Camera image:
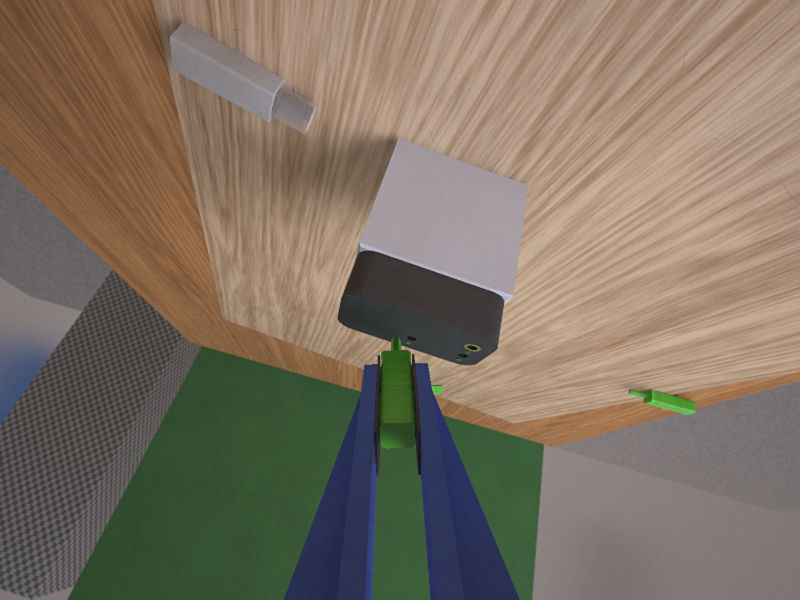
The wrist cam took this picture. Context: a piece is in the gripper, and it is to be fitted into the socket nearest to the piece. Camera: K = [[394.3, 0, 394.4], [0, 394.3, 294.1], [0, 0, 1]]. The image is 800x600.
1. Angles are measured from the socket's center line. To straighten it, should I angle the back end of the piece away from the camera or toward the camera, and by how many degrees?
Away from the camera, 36 degrees

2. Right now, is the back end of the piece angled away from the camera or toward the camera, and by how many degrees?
Toward the camera, 36 degrees

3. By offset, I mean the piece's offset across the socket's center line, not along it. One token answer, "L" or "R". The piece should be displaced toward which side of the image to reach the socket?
R

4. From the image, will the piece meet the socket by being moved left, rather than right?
No

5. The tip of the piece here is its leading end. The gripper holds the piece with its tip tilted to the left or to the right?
The tip is tilted to the left.
